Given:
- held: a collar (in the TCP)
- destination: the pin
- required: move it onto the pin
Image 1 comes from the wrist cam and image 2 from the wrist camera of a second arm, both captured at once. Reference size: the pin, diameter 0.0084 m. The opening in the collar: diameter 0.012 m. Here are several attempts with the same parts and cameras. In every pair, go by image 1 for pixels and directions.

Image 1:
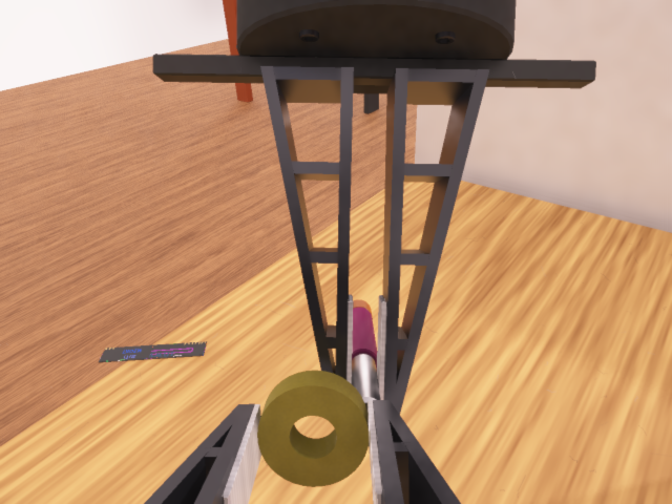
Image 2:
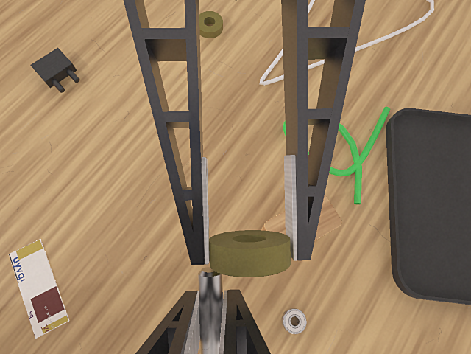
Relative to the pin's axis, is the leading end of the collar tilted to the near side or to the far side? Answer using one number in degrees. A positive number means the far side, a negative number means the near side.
0
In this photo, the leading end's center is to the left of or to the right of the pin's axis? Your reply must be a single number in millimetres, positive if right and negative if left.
-13.9
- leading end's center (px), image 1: [315, 418]
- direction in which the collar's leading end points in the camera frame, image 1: [0.02, -0.20, 0.98]
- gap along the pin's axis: 1.2 mm

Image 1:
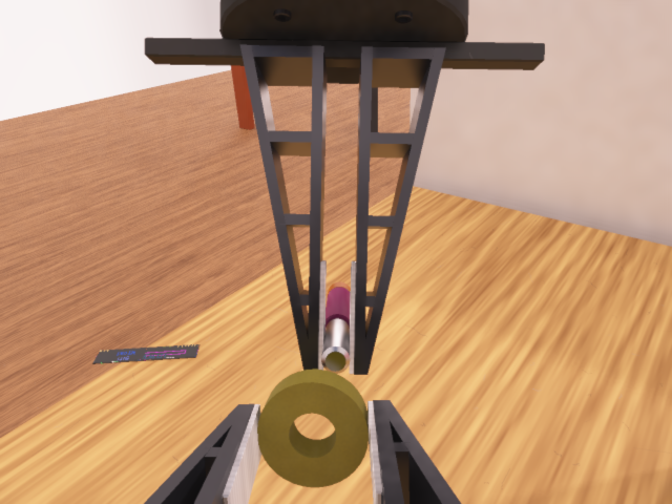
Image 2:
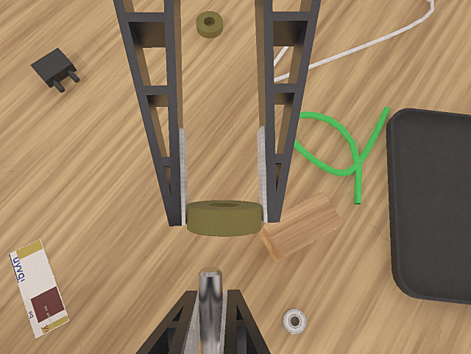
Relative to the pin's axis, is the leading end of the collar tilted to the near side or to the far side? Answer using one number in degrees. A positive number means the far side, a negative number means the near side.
0
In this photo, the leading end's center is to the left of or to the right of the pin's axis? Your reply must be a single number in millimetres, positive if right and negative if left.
-3.9
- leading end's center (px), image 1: [316, 418]
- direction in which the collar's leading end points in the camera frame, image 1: [0.06, -0.14, 0.99]
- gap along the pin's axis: 11.9 mm

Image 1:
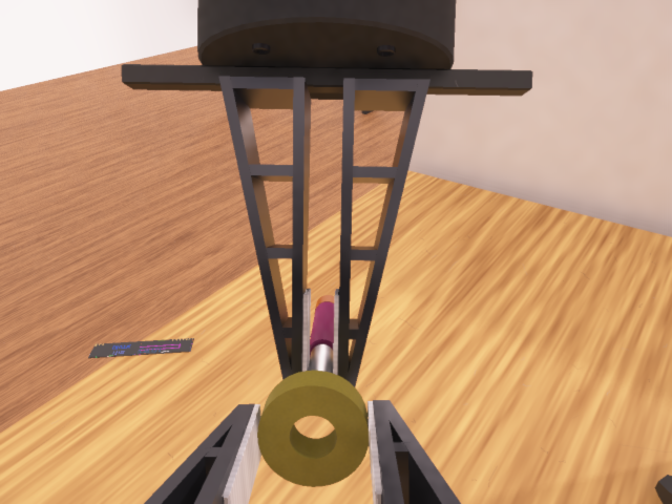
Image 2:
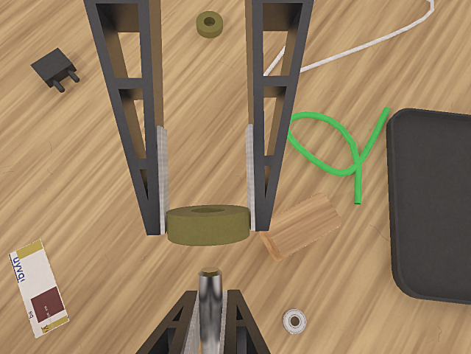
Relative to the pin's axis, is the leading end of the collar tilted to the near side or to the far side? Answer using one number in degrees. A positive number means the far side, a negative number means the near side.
0
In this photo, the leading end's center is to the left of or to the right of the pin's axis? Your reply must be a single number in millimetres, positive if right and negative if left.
0.0
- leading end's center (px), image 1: [315, 418]
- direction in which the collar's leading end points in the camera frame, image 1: [0.02, -0.20, 0.98]
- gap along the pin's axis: 11.7 mm

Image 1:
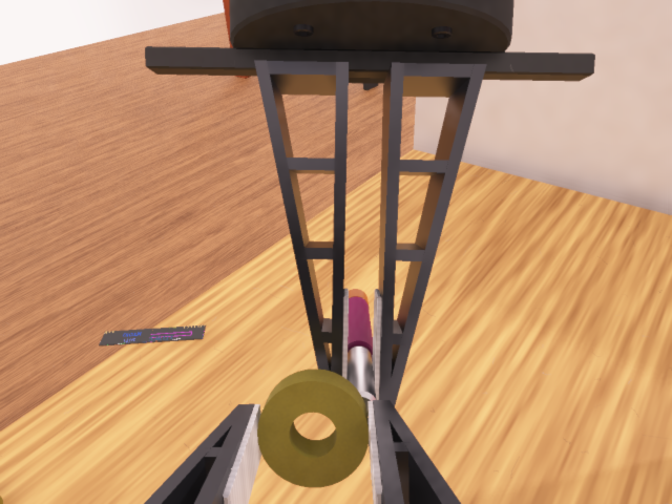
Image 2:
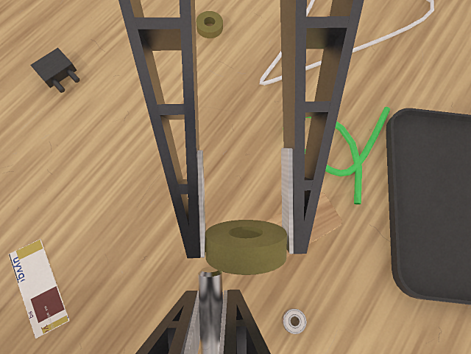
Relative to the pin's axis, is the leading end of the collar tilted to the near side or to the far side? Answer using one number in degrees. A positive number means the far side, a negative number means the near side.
8
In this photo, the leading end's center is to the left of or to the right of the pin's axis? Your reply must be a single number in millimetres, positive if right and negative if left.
-12.6
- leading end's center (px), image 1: [315, 419]
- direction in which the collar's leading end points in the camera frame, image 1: [0.03, -0.11, 0.99]
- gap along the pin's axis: 3.7 mm

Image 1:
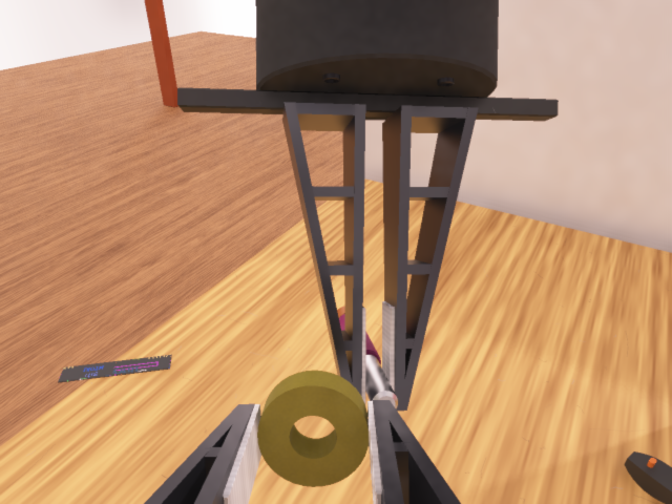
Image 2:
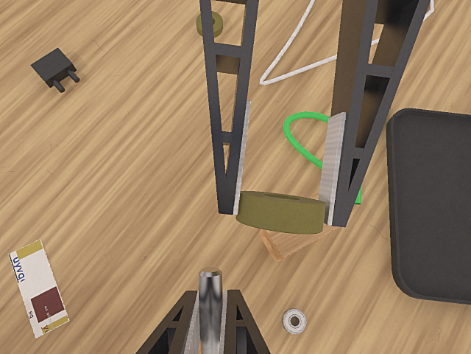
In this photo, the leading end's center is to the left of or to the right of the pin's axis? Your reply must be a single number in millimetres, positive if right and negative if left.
-20.5
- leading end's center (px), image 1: [315, 418]
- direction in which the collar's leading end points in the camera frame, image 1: [0.02, -0.20, 0.98]
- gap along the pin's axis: 16.3 mm

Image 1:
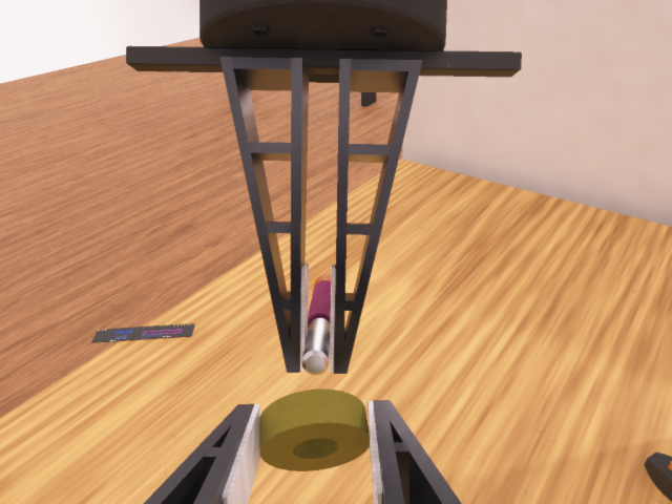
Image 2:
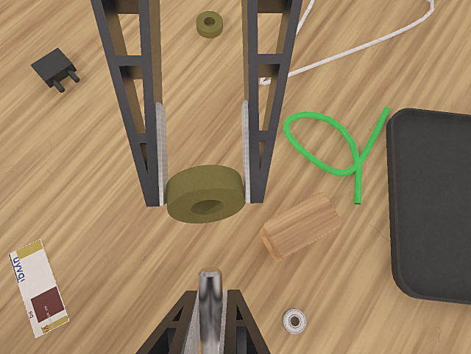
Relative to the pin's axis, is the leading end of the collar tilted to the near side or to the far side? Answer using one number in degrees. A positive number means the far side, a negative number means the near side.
-32
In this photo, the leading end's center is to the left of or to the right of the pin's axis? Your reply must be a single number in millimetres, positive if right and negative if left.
1.3
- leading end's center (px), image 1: [313, 415]
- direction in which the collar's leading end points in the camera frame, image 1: [-0.12, -0.70, 0.70]
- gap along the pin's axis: 20.9 mm
